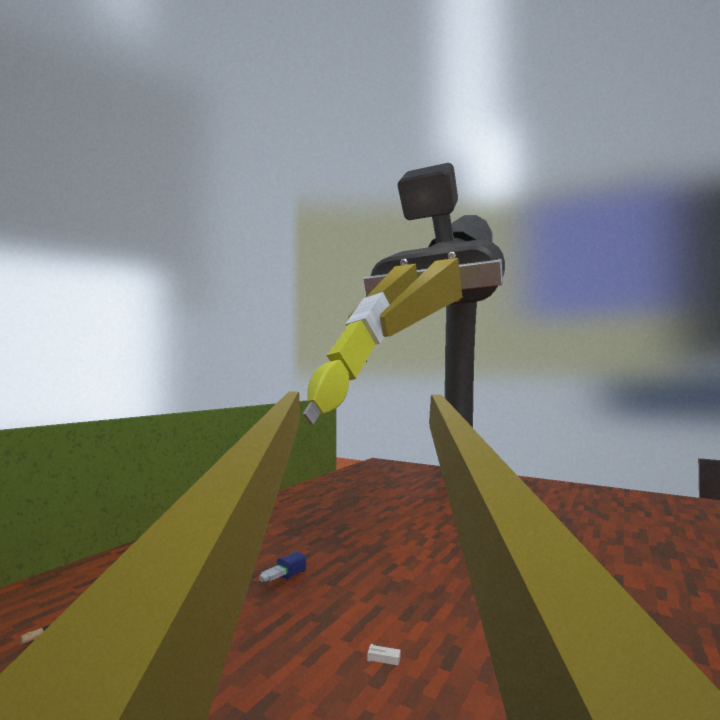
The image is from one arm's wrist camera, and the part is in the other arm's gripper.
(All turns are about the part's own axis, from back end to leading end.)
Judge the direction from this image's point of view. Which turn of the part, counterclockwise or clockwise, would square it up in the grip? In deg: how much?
Clockwise, 13 deg

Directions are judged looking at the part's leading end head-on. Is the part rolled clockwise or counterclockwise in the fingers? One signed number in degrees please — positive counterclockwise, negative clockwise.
13
